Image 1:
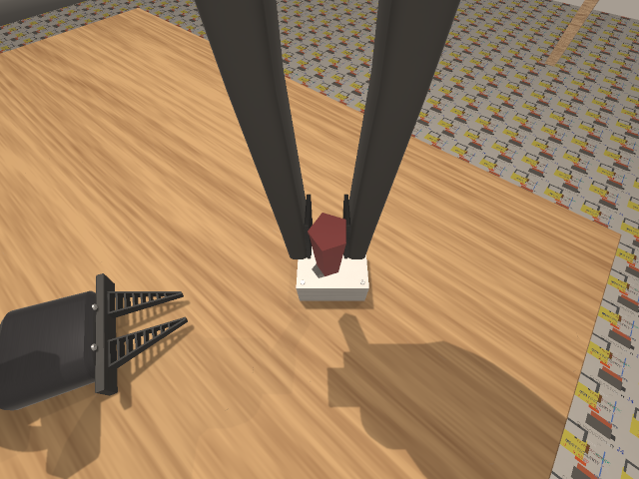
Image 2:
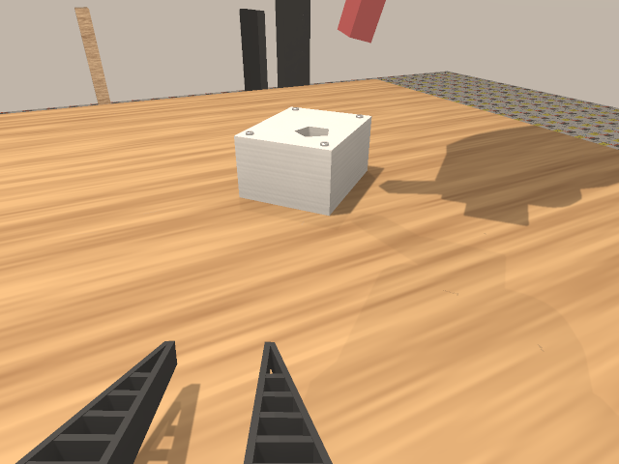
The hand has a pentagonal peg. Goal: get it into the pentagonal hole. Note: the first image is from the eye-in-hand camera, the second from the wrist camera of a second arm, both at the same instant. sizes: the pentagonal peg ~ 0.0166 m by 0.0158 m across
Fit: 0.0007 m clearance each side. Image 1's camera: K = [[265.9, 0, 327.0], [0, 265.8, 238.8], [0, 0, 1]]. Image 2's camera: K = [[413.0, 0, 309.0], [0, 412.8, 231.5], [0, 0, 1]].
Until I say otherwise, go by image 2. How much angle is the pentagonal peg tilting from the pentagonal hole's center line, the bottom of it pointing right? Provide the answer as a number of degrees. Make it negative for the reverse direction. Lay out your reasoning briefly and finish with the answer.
Bottom at [355, 35]
10 mm back along its center line: [363, 11]
If it were straight, that would be at [357, 10]
The difference has a component of 6.3 px right
At about 2.32 px/mm, that's 6.3 / 2.32 = 2.7 mm
Its top leans asin(2.7 / 10) = 16° that way, so its bottom points left
Final answer: -16
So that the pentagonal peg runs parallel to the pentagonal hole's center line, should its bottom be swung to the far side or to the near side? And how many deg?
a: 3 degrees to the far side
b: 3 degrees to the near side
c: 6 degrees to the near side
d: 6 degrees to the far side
c
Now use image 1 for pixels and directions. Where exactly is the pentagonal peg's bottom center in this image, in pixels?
[328, 265]
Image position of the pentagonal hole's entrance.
[322, 269]
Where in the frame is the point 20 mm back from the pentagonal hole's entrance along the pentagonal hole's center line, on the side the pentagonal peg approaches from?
[321, 259]
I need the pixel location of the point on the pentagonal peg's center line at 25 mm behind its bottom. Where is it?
[328, 259]
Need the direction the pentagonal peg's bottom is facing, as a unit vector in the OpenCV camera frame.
[0.01, 0.25, 0.97]
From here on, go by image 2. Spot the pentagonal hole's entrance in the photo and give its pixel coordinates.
[313, 131]
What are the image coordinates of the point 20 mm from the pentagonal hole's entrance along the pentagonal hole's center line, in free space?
[313, 90]
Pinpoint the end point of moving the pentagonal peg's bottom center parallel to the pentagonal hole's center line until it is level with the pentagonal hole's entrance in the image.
[350, 132]
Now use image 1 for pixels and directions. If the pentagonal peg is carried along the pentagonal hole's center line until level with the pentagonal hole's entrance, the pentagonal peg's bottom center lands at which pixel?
[328, 287]
